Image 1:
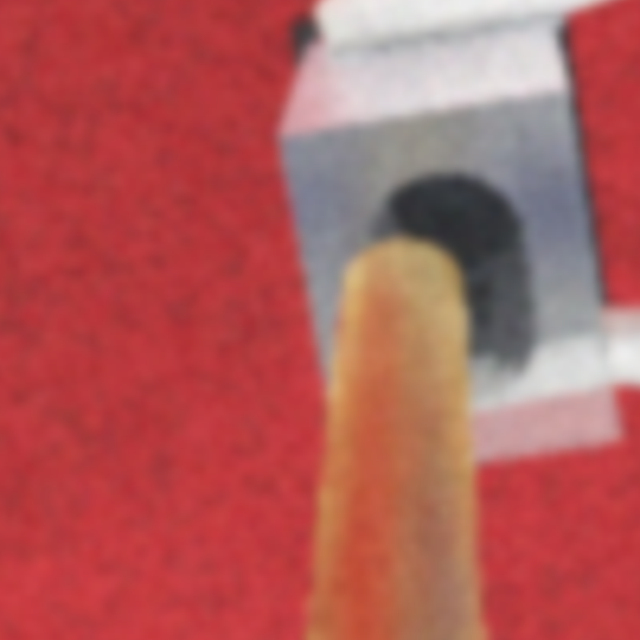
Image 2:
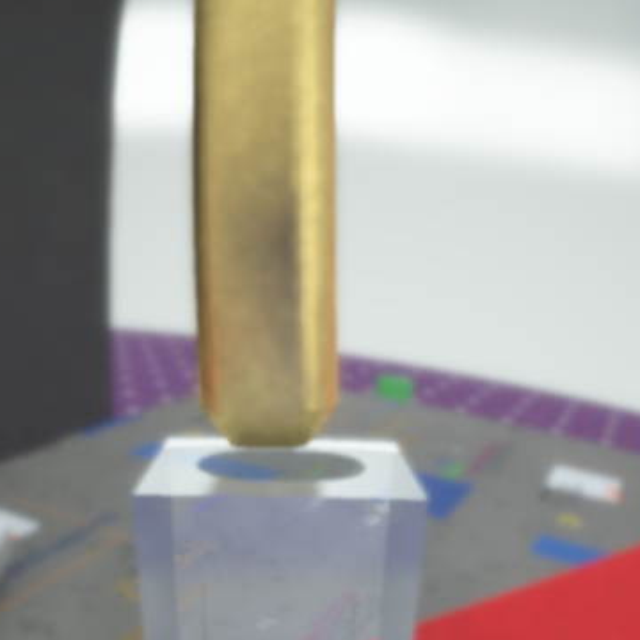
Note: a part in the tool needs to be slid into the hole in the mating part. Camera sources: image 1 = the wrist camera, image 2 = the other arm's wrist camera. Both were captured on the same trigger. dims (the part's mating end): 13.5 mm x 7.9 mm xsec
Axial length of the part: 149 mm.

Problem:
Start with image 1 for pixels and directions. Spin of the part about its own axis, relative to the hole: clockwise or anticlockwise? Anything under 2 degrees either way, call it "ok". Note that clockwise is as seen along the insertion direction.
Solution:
Clockwise
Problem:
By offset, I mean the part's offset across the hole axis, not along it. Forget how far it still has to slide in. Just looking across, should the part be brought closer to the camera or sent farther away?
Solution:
closer
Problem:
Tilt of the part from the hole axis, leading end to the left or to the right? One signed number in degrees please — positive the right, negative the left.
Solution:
-1
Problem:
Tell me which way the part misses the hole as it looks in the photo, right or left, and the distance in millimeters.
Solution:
Left, 3 millimeters
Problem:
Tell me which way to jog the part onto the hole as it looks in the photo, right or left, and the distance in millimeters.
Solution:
Right, 3 millimeters
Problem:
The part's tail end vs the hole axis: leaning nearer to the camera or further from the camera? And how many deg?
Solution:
Further, 3 degrees
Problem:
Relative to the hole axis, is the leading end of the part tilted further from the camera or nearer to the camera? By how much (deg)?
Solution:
Nearer, 3 degrees
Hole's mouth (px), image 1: (452,289)
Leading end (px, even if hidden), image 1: (402,320)
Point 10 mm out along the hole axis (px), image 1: (453,331)
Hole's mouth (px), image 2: (281,464)
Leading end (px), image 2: (269,442)
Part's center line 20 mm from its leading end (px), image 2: (264,237)
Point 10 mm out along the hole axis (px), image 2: (284,358)
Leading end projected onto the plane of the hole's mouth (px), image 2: (269,454)
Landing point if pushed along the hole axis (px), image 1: (402,315)
